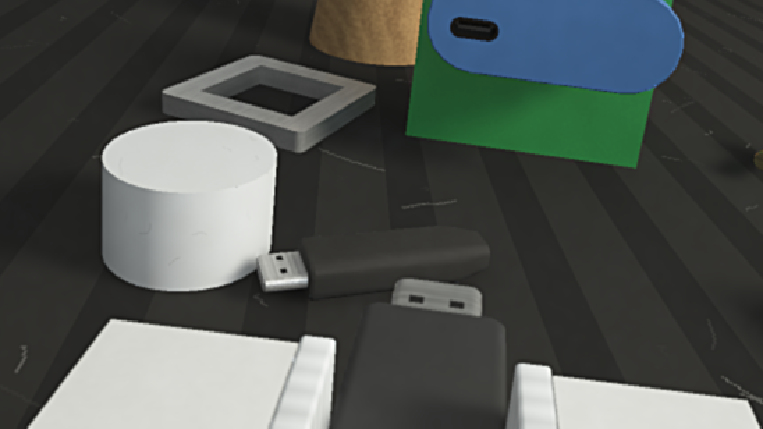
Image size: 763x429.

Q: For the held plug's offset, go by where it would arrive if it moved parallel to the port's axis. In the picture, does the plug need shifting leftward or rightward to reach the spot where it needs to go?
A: It needs shifting rightward.

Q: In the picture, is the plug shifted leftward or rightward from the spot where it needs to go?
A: It's shifted leftward.

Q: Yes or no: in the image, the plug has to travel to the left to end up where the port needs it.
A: No

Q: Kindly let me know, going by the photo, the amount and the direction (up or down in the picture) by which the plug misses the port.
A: Down, 3 mm

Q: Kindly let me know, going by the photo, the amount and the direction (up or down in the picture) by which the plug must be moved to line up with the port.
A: Up, 3 mm

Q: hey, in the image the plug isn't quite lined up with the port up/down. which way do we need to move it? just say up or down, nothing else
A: up
